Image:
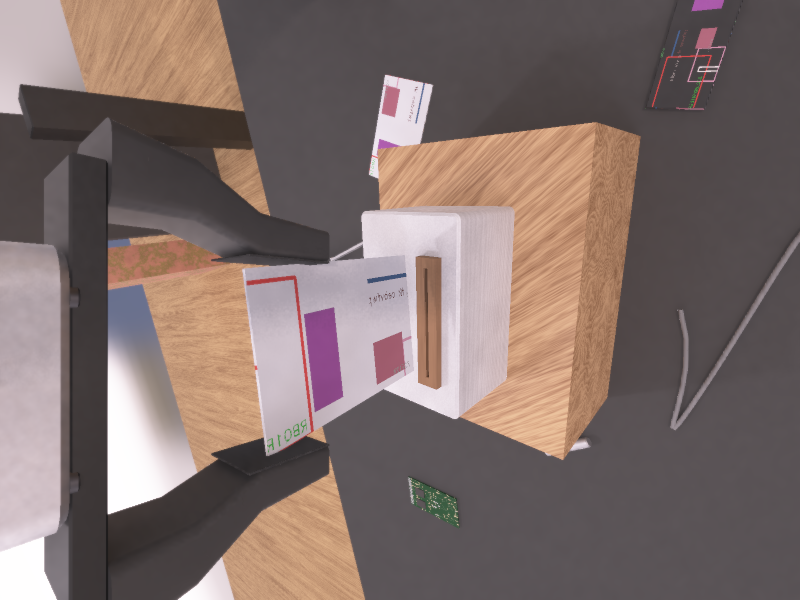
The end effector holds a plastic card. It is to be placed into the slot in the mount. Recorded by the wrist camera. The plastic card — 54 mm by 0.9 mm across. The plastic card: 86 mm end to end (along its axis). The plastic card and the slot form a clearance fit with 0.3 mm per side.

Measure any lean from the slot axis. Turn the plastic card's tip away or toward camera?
toward

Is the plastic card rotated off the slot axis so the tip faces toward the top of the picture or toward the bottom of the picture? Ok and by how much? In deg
1° down

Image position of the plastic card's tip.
[408, 313]

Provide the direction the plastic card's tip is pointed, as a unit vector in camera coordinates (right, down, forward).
[0.51, -0.14, 0.85]

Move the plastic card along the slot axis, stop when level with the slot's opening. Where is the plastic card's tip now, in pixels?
[419, 309]

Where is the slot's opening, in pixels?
[426, 325]

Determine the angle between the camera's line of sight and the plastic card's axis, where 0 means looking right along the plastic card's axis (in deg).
31

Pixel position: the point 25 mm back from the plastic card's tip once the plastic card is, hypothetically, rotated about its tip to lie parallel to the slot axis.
[369, 328]

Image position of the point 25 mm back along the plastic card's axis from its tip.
[378, 324]

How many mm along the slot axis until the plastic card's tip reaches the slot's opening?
8.2 mm

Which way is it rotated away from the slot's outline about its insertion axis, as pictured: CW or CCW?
CCW

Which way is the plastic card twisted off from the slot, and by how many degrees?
Counterclockwise, 8°

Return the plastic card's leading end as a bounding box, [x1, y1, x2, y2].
[403, 258, 414, 367]
